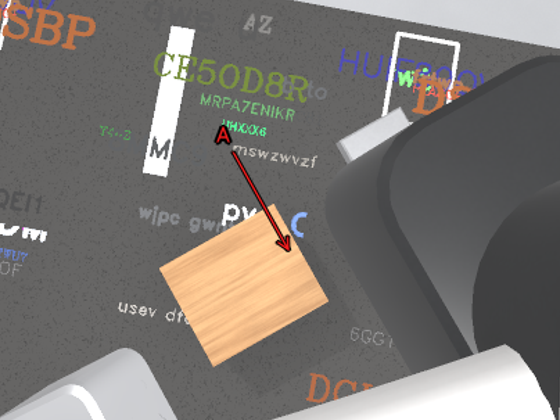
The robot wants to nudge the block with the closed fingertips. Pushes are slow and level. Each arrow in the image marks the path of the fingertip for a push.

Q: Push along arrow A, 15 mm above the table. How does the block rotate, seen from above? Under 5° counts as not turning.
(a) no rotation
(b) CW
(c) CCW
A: b
